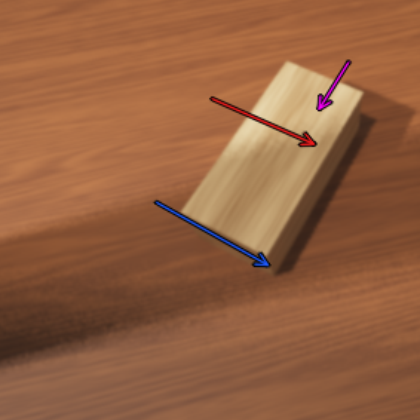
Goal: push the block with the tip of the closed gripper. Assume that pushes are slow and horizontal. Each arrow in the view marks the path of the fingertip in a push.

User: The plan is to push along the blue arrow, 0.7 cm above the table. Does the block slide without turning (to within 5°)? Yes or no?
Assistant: No
